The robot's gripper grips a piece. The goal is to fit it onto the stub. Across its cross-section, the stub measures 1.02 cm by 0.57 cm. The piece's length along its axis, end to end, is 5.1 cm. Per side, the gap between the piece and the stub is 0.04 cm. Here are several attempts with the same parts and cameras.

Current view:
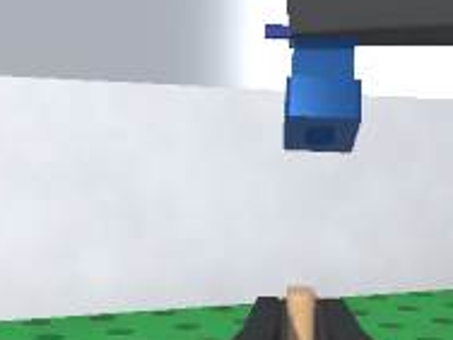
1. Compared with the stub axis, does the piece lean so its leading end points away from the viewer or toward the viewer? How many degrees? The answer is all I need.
toward, 22°

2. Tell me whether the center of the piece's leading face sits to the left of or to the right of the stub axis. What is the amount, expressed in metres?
right, 0.0030 m

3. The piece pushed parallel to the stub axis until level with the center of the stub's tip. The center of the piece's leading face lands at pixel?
(315, 290)

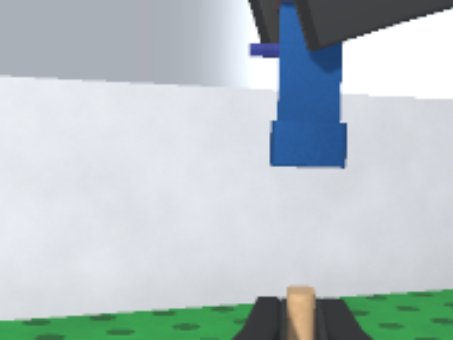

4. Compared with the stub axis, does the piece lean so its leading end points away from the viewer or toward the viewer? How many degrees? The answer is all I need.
toward, 1°

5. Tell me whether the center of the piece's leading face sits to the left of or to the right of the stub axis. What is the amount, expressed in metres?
right, 0.0003 m

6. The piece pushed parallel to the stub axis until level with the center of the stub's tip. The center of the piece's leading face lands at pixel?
(302, 290)
